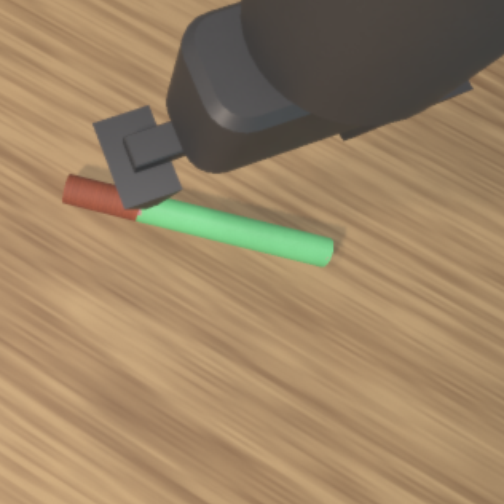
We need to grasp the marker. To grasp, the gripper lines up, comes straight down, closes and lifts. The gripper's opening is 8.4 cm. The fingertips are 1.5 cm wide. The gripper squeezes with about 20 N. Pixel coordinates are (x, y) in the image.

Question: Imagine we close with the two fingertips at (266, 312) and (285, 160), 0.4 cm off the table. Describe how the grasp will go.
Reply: It's held firmly, and lifts cleanly.
